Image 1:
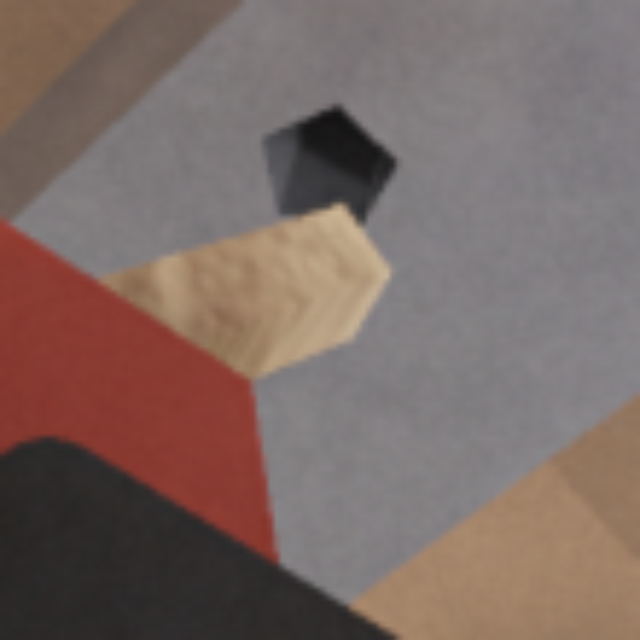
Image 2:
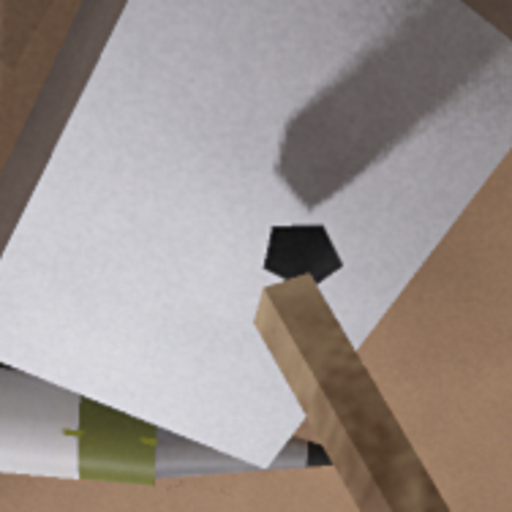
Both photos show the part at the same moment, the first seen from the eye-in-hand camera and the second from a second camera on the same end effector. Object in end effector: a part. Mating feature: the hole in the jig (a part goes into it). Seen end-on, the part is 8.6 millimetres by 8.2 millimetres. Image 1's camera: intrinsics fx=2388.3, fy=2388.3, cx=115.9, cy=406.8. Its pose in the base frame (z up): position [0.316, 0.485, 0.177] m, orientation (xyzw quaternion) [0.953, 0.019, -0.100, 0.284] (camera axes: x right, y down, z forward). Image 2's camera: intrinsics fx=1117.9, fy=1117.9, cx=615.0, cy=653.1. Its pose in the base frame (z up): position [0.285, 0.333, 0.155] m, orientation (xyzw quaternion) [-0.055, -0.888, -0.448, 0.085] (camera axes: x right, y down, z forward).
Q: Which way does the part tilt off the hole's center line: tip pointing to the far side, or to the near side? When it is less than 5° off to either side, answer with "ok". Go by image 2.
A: near side
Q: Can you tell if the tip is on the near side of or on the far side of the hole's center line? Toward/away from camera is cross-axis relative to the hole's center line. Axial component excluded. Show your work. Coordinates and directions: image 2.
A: Image 2: tip at (289, 302), hole at (302, 255)
Image 1: tip at (327, 272), hole at (326, 169)
Let g be the gap along the axis, d the offset away from image 2's camera, and s the offset to the right in image 2
s ≈ -1.8 mm
In image 2 it looks 5.0 mm out along the axis: 0.55 g + 0.84 d + 0.01 s = 5.0
In image 1 it looks 6.3 mm out along the axis: 0.47 g - 0.88 d + 0.02 s = 6.3
Solving: g = 11.1 mm, d = -1.3 mm
=> near side
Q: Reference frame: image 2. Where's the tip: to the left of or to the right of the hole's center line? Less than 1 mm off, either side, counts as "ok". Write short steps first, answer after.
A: Tip at (289, 302), hole at (302, 255)
Gap along the axis ≈ 11.0 mm
Pushed straight in, it lands at (286, 245)
Its miss has a component of 15.5 px left
Scale that way ≈ 8.84 px/mm
Offset = 15.5 / 8.84 = 1.8 mm
=> left
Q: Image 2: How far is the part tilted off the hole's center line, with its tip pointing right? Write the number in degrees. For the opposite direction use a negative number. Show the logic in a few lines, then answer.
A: Tip at (289, 302)
20 mm back along its center line: (370, 443)
If it were straight, that would be at (295, 422)
The difference has a component of 75.3 px right
At about 9.92 px/mm, that's 75.3 / 9.92 = 7.6 mm
Its rear end leans asin(7.6 / 20) = 22° that way, so its tip points left
=> -22
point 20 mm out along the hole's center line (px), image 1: (284, 320)
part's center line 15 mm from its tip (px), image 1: (216, 310)
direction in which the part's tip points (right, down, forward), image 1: [0.51, -0.20, 0.84]
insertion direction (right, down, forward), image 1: [0.20, -0.54, 0.82]
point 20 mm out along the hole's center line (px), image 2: (309, 363)
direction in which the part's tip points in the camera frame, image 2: [-0.51, -0.83, 0.25]
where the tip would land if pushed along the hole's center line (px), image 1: (348, 192)
